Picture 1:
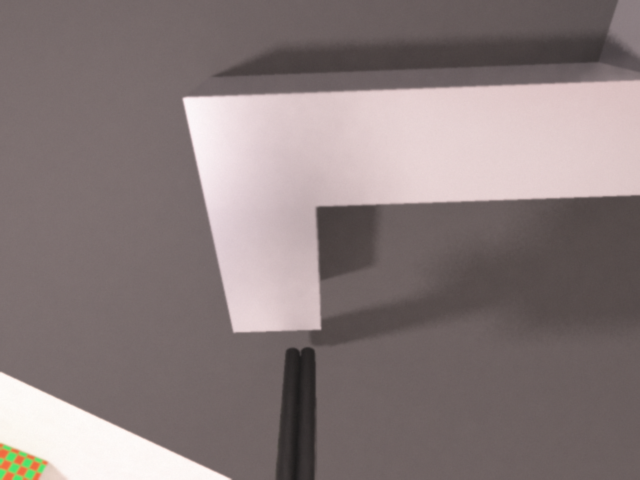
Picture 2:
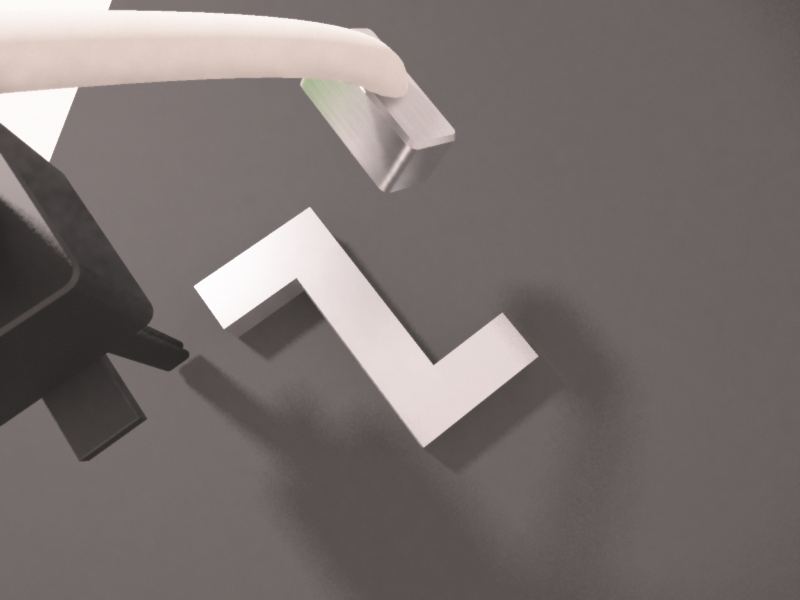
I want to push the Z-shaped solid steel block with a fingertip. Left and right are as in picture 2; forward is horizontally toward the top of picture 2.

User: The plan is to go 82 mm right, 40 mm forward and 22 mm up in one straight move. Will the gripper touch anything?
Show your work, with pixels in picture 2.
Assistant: Path of the gripper's tip: (174, 356) to (335, 267)
Height above the table: 10 mm to 31 mm
After 24 mm, a finger hits the Z-shaped solid steel block at (221, 321).
Answer: Yes
